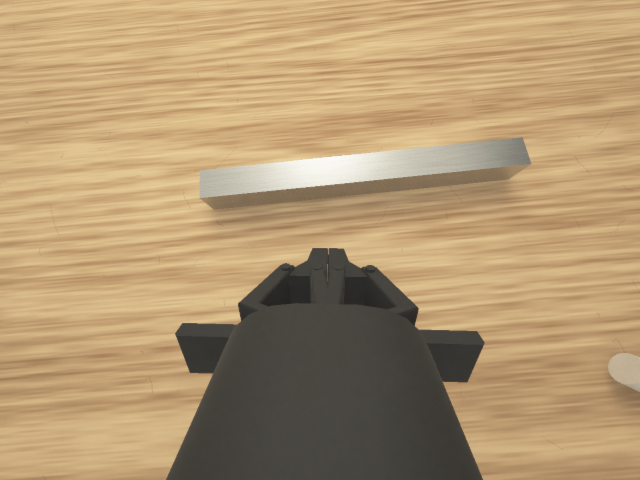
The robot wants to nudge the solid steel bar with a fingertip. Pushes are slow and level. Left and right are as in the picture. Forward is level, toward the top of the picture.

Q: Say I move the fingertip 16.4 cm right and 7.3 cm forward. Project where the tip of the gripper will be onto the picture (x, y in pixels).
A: (584, 150)

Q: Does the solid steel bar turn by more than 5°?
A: No.

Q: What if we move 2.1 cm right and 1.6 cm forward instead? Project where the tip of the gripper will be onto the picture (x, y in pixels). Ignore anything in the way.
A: (362, 238)
